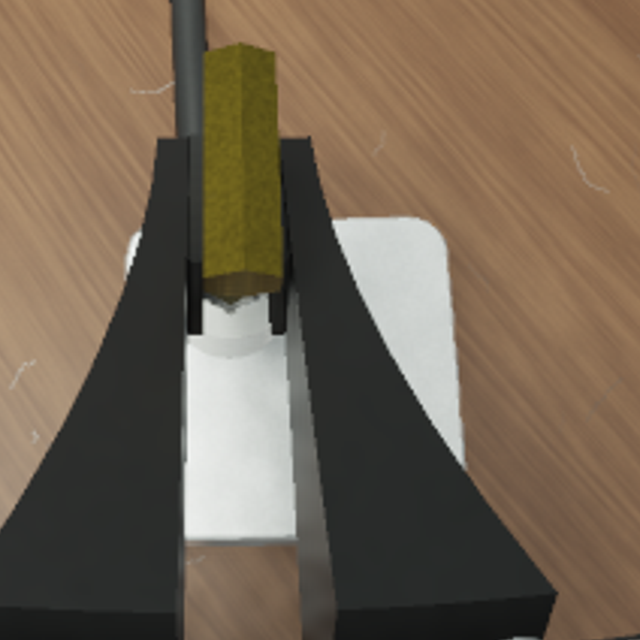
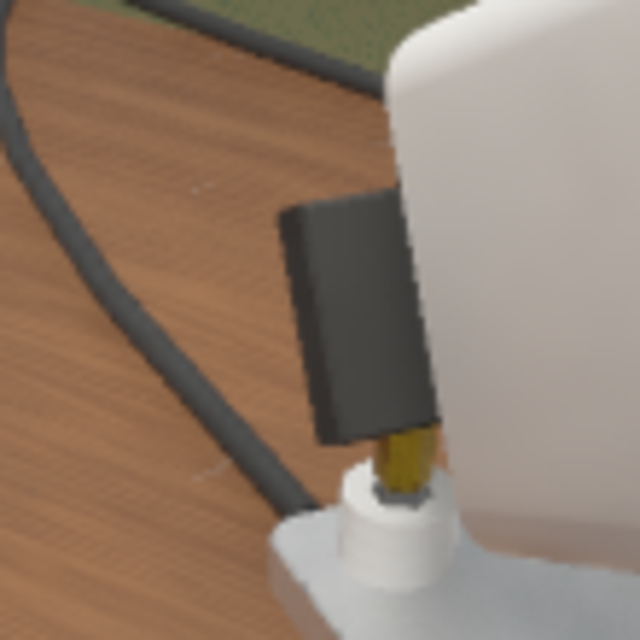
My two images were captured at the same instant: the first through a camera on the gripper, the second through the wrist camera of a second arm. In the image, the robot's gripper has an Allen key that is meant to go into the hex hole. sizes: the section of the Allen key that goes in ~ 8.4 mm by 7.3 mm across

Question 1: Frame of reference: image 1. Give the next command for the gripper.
It's lined up and straight, so slide it straight in.
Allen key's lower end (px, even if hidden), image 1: (230, 278)
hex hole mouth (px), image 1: (230, 282)
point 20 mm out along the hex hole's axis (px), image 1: (233, 233)
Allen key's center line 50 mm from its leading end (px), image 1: (238, 128)
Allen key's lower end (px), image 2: (402, 479)
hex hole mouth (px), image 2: (401, 490)
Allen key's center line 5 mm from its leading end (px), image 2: (404, 450)
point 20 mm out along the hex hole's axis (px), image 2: (412, 368)
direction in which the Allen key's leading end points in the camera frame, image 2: [-0.03, 0.81, 0.59]
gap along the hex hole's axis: 0.2 cm
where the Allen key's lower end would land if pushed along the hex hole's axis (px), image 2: (401, 491)
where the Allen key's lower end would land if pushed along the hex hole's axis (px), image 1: (230, 282)
